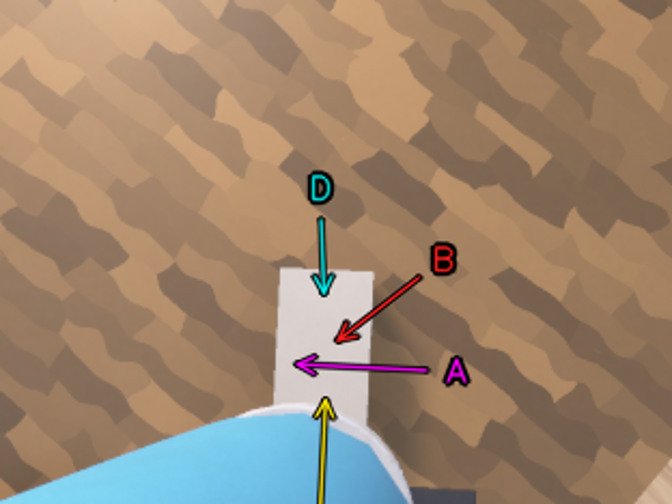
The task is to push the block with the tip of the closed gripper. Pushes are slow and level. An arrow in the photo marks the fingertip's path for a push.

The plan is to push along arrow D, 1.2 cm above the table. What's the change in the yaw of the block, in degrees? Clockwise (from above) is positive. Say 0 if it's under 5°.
0
